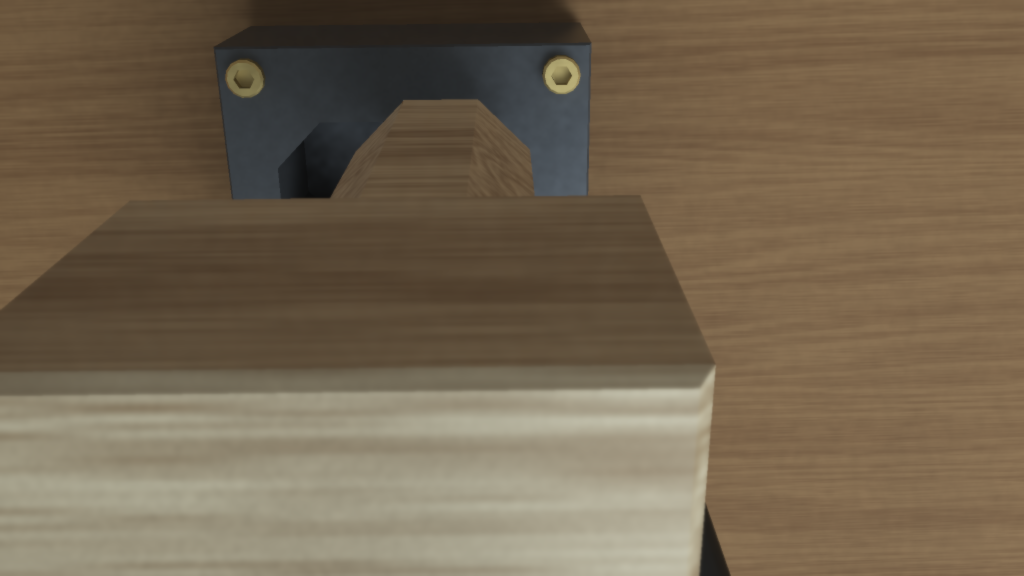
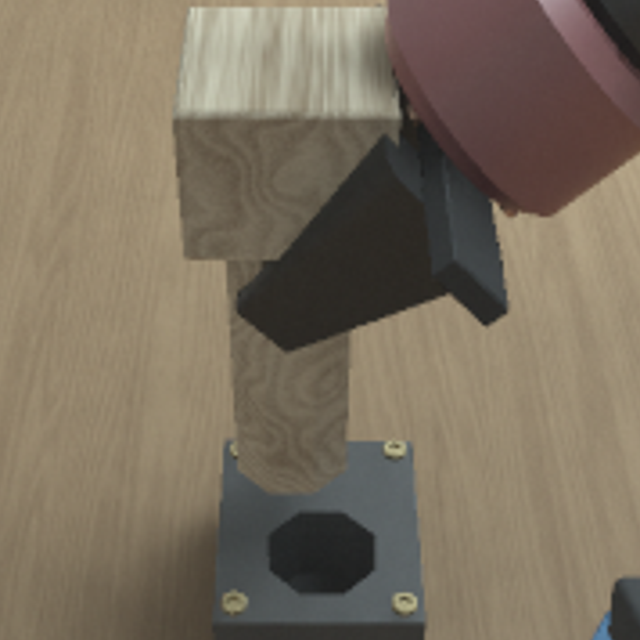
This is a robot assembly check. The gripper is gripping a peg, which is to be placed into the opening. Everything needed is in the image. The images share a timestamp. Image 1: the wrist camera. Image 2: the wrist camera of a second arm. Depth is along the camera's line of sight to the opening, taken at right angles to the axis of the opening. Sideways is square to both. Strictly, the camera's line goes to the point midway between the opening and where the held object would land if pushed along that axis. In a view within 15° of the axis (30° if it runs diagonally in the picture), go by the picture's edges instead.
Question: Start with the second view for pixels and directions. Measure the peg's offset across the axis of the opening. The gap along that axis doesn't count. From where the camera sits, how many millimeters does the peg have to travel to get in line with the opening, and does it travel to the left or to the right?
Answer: 8 mm, to the right
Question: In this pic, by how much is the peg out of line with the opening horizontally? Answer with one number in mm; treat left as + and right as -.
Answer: +8 mm
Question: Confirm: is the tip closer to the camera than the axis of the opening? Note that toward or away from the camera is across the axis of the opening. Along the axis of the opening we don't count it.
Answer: No
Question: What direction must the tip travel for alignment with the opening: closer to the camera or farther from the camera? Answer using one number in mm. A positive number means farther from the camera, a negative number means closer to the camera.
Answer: -18
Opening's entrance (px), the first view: [358, 198]
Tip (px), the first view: [444, 185]
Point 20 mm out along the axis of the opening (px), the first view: [342, 232]
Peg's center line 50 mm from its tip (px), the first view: [422, 298]
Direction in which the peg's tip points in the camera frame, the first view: [0.00, -0.38, 0.93]
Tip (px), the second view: [292, 454]
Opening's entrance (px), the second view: [321, 551]
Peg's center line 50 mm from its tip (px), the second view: [290, 306]
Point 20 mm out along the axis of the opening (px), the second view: [322, 501]
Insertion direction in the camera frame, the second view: [0.00, 0.67, 0.74]
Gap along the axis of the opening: 20 mm
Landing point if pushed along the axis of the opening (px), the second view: [292, 504]
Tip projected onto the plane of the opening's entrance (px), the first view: [449, 156]
